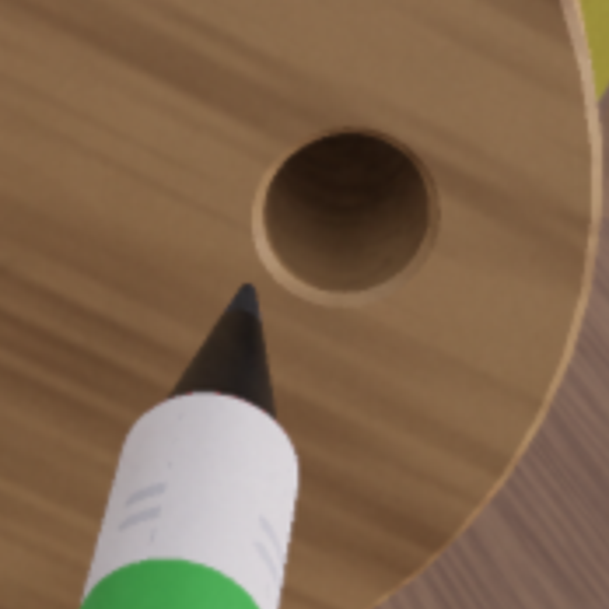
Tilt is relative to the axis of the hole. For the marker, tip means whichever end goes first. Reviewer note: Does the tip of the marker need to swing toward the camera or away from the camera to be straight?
The tip needs to swing 3° away from the camera.
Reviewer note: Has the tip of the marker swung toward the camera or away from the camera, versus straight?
The tip has swung 3° toward the camera.
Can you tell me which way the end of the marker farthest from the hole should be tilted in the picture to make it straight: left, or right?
Right
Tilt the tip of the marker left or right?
Left
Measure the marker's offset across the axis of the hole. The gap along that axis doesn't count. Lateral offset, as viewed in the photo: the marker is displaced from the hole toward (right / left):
Left
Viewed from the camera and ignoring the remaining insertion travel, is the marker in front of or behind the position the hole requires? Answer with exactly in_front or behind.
behind
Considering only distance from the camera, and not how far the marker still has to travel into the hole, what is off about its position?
It is too far from the camera
